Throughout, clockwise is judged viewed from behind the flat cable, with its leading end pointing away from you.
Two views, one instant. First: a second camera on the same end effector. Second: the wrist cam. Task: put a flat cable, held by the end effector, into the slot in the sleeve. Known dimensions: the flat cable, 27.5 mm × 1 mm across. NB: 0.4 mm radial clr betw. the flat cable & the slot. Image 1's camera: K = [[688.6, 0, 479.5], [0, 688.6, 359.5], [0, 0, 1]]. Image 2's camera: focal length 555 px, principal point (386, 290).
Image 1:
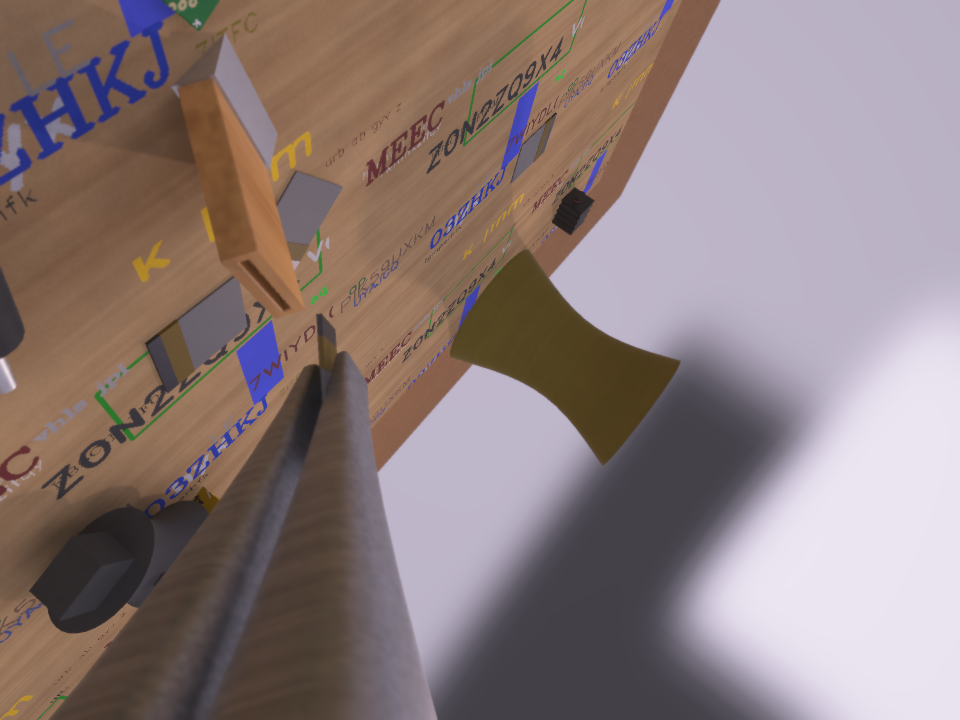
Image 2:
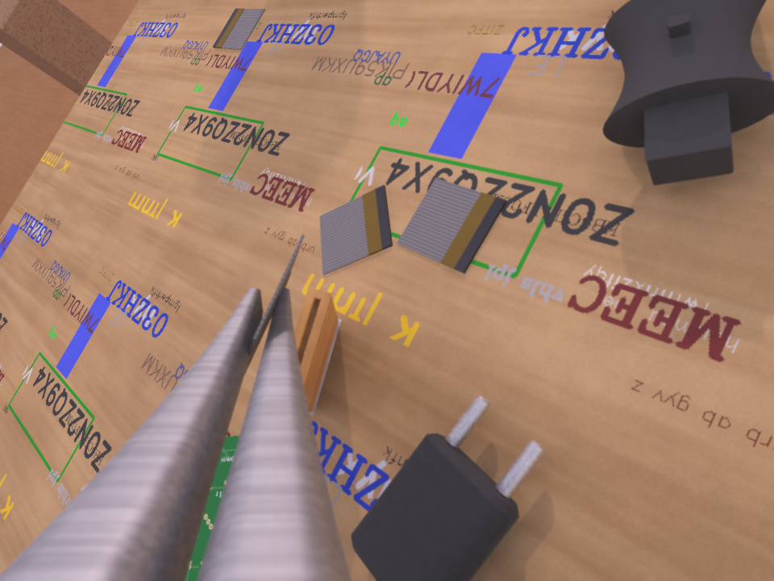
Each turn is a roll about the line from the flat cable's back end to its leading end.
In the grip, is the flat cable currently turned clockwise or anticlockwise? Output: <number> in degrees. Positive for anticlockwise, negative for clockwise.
-19
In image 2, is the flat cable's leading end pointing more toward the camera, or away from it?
Away
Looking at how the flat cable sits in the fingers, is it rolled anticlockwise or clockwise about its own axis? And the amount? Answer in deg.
19° clockwise
